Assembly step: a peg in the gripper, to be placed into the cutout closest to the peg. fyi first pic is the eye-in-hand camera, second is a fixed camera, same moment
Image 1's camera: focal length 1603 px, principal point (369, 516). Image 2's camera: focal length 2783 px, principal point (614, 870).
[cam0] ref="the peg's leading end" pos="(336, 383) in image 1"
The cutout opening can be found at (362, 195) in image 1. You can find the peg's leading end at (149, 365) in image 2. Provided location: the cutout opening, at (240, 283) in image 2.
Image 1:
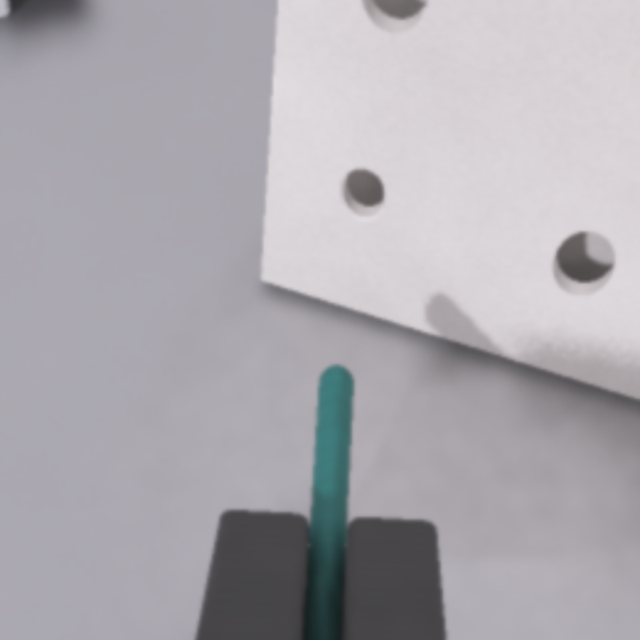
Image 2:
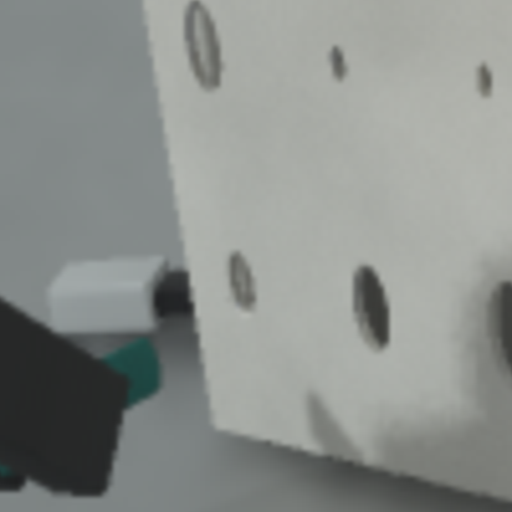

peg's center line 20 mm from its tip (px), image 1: (327, 539)
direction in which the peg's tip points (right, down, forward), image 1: [0.04, -0.89, 0.46]
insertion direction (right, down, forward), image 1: [0.29, -0.86, 0.43]
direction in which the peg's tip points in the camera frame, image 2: [0.43, -0.44, 0.78]
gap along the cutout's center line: 23 mm
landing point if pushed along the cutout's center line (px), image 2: (265, 317)
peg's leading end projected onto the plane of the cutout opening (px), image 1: (393, 228)
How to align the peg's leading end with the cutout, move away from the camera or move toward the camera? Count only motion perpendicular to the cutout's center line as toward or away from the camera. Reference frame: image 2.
away
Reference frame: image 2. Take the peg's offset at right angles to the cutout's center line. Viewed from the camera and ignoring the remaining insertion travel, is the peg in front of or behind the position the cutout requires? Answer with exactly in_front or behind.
in_front
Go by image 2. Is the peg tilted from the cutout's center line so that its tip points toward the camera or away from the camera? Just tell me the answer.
away
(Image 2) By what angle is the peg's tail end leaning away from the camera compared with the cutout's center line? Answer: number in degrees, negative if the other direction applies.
-15
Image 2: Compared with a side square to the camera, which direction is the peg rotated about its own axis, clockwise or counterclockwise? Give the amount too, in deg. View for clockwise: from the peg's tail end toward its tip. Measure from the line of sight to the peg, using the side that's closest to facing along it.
Unclear from this view: probably between 53° clockwise and 18° clockwise. A closer look or another angle would help.
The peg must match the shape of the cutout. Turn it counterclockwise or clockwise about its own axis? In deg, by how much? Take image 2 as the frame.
3° clockwise
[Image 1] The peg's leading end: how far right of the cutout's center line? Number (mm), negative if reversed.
5
